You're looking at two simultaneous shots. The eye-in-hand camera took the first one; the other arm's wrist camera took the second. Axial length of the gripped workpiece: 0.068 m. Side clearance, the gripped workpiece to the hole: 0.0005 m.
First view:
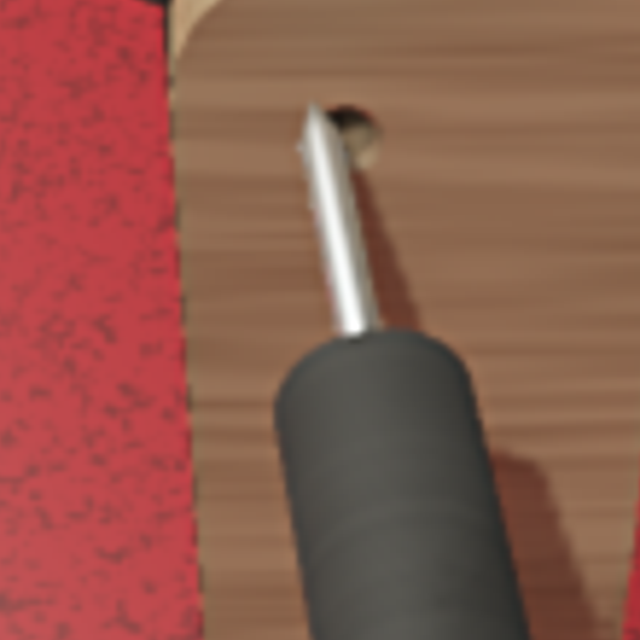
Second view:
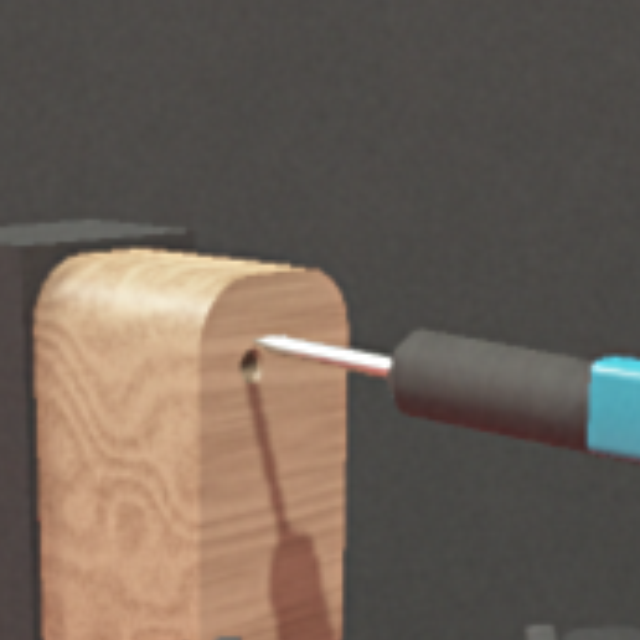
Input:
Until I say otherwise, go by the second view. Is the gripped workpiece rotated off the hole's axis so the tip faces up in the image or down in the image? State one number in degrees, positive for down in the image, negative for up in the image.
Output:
-2
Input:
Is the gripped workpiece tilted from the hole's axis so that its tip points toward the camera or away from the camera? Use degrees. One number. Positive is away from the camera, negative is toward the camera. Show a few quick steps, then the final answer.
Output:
If it were straight, the gripped workpiece would be seen about 49° from end-on
It's seen about 56° from end-on
Its tail end leans 56 - 49 = 7° away from the camera, so its tip points toward the camera
=> -7
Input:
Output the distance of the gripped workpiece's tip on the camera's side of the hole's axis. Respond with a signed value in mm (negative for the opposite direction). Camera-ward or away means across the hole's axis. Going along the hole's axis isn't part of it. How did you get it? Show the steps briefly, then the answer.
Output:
The second view: tip at [253, 340], hole at [252, 366]
The first view: tip at [313, 103], hole at [345, 139]
Let g be the gap along the axis, d the offset away from the second view's camera, and s the offset downward in the second view
s ≈ -3.1 mm
In the second view it looks -0.3 mm out along the axis: 0.75 g + 0.66 d + 0.01 s = -0.3
In the first view it looks -1.7 mm across the axis (right is positive): 0.97 d - 0.23 s = -1.7
Solving: g = 1.8 mm, d = -2.5 mm
=> 2.5
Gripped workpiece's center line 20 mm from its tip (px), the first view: [363, 354]
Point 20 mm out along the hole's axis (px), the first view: [353, 370]
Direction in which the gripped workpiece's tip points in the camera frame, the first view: [-0.14, -0.83, 0.54]
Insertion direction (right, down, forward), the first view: [-0.02, -0.80, 0.60]
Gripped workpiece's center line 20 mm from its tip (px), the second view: [389, 367]
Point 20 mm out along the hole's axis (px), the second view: [375, 386]
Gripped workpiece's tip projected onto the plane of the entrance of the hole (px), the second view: [242, 339]
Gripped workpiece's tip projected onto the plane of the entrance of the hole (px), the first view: [312, 84]
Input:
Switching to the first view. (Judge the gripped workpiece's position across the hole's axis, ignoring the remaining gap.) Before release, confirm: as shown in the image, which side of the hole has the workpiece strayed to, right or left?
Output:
Left
